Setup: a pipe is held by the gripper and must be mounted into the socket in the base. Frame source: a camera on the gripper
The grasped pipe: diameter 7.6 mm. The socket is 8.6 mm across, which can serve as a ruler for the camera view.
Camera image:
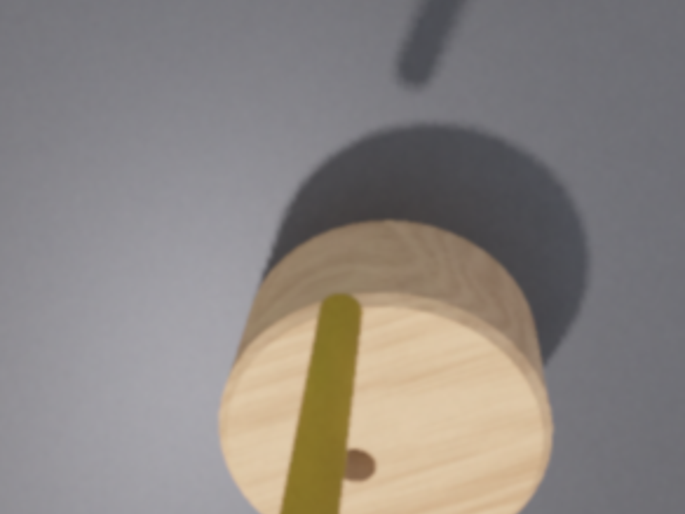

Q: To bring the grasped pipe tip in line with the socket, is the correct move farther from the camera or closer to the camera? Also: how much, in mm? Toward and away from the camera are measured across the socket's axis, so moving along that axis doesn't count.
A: 40 mm farther
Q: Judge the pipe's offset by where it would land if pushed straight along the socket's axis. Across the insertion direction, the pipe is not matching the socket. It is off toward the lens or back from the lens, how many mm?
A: Toward the lens, 40 mm.
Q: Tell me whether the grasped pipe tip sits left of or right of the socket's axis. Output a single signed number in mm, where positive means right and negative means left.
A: -6
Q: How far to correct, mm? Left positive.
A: -6 mm
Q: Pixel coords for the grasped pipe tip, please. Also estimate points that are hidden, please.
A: (341, 312)
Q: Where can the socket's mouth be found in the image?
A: (355, 465)
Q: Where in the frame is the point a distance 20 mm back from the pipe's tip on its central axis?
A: (330, 379)
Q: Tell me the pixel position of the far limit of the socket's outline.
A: (353, 482)
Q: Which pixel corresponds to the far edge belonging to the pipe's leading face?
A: (338, 330)
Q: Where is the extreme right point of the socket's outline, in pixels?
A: (376, 468)
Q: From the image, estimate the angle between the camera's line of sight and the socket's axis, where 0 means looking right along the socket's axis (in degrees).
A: 40
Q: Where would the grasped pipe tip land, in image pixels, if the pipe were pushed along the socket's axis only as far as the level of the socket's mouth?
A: (345, 285)
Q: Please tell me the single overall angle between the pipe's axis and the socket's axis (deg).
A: 0
